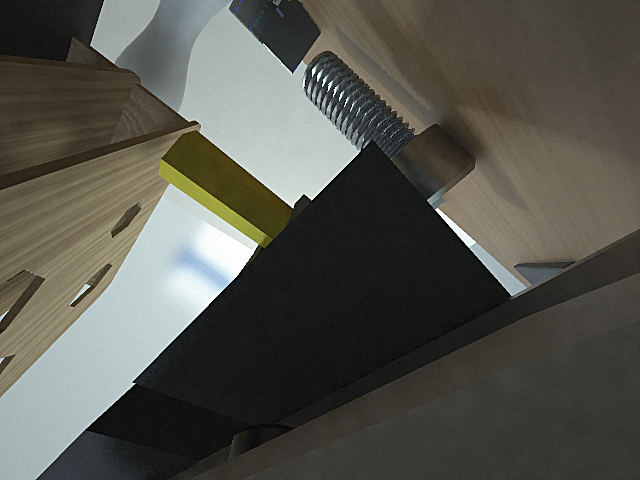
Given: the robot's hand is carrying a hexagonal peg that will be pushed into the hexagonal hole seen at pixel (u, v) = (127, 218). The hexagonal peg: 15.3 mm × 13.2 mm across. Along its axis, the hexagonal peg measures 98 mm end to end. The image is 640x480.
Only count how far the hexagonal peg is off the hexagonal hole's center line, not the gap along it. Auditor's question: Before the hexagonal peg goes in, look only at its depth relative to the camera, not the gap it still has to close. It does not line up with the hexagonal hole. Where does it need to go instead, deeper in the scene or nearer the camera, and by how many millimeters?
Deeper in the scene, 26.0 mm
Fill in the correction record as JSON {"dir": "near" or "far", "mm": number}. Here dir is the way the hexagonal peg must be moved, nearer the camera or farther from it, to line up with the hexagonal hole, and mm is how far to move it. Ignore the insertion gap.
{"dir": "far", "mm": 26.0}
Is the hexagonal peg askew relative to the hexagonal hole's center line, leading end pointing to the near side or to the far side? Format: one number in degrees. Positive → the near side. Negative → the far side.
-1
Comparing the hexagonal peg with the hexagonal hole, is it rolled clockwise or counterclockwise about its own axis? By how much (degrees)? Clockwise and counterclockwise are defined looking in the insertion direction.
0 degrees
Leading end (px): (177, 152)
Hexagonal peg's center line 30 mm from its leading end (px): (269, 221)
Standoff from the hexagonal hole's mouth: 4.6 mm
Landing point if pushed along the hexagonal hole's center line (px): (160, 139)
